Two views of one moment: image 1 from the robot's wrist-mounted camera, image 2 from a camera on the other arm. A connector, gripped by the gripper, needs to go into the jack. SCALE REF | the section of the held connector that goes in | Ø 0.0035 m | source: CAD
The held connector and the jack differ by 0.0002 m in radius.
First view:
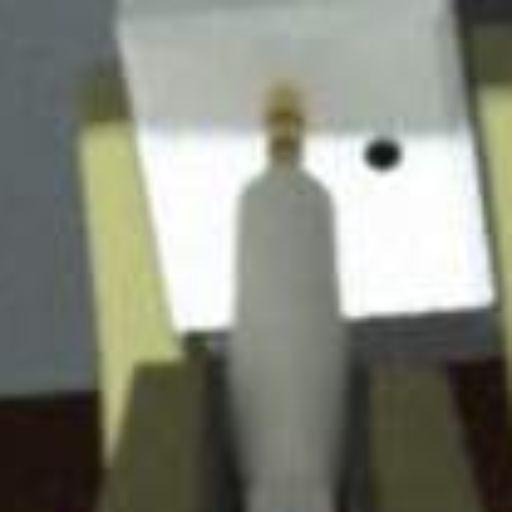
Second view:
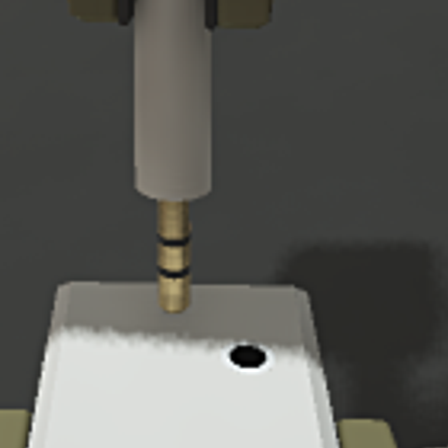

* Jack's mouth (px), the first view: (382, 156)
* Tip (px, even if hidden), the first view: (284, 96)
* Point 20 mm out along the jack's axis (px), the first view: (400, 343)
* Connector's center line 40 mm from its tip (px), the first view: (290, 494)
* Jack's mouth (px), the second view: (247, 357)
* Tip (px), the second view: (174, 307)
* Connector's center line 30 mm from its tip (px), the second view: (172, 41)
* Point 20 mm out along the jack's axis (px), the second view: (247, 172)
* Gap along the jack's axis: 0.5 mm
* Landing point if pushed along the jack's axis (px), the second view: (174, 312)
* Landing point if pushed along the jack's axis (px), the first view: (284, 92)

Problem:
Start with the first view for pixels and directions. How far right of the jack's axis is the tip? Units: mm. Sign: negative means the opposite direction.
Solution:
-8.2

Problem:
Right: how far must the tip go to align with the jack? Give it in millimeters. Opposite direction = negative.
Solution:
8.2

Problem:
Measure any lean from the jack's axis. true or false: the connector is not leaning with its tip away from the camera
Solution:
false

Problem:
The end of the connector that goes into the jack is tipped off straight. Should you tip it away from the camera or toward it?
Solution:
toward

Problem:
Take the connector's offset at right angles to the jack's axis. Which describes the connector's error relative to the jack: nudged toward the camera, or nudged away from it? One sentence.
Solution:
It's nudged toward the camera.

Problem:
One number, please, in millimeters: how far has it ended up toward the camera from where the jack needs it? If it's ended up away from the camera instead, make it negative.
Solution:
+6.9 mm
